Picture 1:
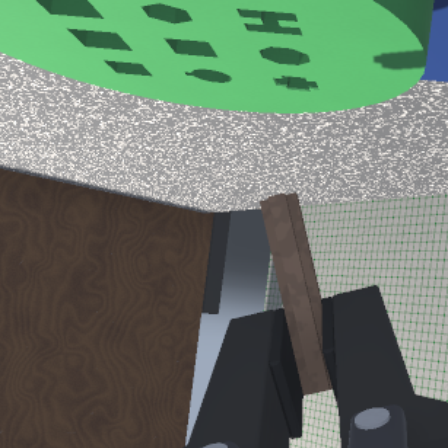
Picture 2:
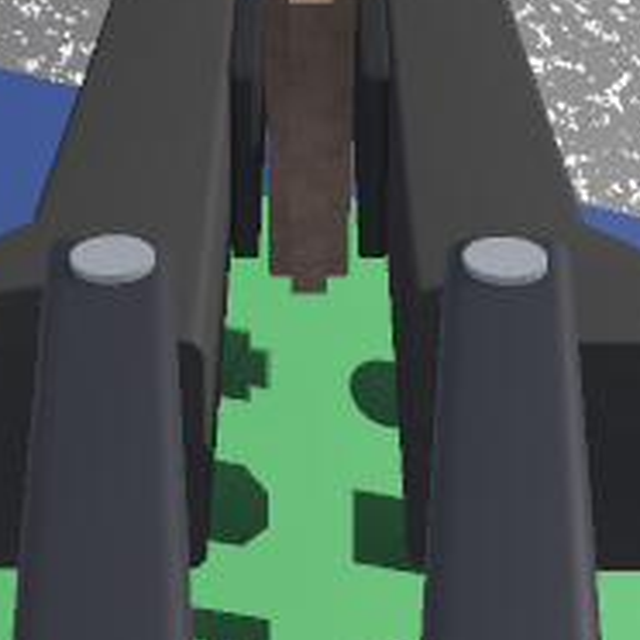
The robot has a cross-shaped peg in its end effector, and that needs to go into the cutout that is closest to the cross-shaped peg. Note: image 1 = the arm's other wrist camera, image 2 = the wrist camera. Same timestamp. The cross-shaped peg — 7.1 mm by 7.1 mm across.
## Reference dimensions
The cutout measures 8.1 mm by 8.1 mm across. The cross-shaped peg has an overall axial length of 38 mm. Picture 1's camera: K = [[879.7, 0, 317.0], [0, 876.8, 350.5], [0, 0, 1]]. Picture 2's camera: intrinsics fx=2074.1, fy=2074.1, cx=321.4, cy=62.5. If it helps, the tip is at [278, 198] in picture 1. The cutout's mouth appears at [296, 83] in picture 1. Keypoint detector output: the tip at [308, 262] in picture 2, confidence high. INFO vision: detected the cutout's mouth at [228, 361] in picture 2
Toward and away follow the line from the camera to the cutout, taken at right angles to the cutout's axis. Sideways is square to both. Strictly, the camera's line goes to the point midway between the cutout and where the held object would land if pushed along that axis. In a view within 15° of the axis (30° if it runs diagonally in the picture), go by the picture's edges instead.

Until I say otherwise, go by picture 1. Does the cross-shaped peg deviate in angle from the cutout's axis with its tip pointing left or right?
Left
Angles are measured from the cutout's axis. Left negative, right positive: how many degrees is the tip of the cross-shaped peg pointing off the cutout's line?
-20°
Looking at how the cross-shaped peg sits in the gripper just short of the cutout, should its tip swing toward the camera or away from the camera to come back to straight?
Its tip should swing 4° toward the camera.
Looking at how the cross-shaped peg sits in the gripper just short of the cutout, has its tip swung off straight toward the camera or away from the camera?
Its tip has swung 4° away from the camera.
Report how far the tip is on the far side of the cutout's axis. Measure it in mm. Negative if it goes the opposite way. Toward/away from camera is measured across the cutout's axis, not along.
-4.1
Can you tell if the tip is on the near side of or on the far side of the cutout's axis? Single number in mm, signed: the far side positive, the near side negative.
-4.1
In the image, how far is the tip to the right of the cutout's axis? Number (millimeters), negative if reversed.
-0.7
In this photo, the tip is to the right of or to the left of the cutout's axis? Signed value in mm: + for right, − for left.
-0.7
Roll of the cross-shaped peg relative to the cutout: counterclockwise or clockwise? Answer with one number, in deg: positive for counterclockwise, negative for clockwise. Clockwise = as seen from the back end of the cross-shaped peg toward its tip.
-1
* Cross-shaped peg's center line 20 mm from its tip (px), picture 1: [302, 300]
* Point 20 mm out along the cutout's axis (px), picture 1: [283, 186]
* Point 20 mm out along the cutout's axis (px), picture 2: [297, 246]
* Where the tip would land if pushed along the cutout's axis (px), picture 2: [227, 397]
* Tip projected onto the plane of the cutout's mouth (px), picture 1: [293, 77]
